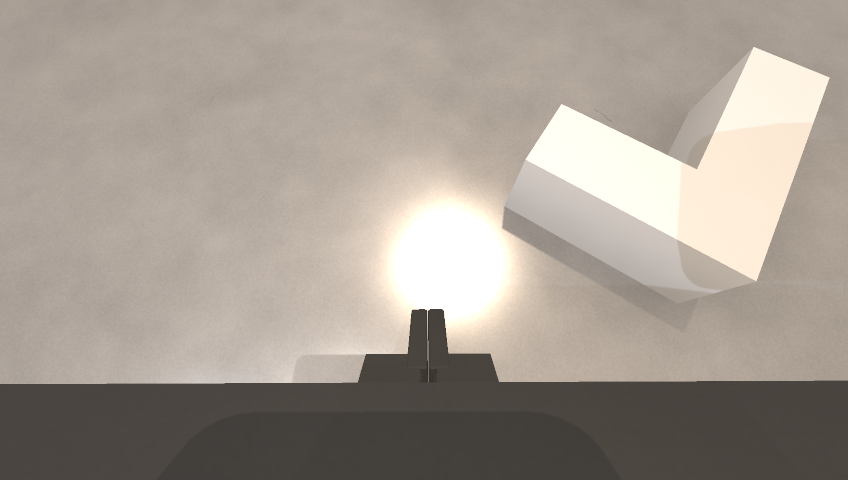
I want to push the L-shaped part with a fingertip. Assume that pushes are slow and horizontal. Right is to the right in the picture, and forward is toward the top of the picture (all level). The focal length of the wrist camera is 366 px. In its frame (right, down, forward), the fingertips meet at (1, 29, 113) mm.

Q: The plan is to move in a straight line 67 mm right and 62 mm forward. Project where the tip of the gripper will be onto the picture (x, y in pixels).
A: (610, 158)

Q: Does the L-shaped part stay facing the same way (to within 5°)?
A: No
